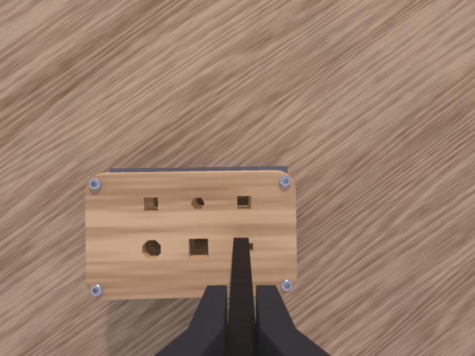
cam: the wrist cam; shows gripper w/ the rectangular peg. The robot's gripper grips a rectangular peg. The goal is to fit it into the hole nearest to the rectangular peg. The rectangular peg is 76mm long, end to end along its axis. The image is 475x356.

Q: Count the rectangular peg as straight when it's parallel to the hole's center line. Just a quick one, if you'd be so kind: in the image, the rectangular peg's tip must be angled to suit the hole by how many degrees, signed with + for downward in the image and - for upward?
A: +9°

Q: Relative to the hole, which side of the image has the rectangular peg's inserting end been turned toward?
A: Right

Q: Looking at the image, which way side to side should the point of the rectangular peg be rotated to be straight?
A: Left

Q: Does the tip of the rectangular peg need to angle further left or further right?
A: Further left

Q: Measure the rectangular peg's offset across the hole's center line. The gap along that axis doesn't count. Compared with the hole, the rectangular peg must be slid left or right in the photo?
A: Right

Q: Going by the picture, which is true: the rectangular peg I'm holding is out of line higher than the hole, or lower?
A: higher

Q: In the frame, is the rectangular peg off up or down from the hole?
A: up

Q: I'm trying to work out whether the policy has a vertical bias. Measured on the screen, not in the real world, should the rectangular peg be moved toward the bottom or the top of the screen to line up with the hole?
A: Bottom
